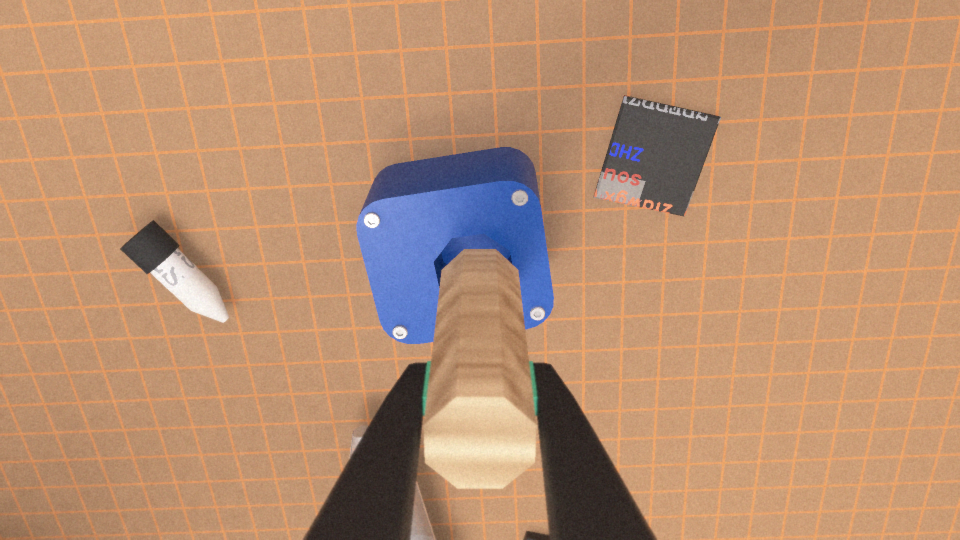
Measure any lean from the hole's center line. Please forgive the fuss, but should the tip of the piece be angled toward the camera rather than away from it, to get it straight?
Yes
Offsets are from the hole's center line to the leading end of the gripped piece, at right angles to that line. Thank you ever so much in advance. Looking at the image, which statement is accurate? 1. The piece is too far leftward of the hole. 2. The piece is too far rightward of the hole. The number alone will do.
2
